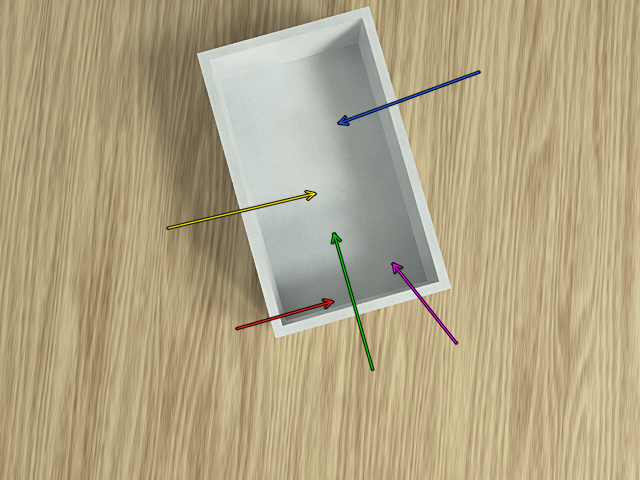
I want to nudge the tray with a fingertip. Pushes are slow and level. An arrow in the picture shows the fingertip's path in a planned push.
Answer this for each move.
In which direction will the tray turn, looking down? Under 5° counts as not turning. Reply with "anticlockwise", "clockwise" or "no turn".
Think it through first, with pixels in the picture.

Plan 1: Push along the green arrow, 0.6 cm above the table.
Center of mass: (322, 177)
Path: (372, 369) to (334, 234)
Looking along the push, its line passes 0.2 cm left of the center of mass.
That leaves almost no lever to turn it.
Answer: no turn
